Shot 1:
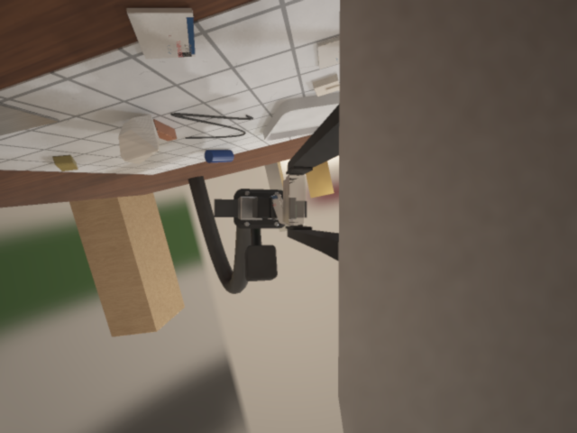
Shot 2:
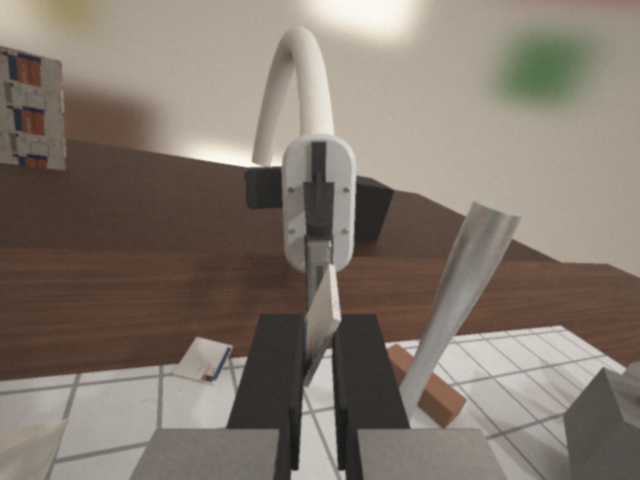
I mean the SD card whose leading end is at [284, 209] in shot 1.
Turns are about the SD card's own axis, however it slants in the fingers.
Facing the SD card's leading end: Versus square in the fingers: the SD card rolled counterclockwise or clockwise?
counterclockwise

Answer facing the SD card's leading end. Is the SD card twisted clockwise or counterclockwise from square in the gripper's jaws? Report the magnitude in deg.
counterclockwise, 20.9°

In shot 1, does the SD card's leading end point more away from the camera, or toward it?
toward

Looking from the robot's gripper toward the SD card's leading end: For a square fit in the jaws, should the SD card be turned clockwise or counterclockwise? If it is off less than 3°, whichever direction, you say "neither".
counterclockwise
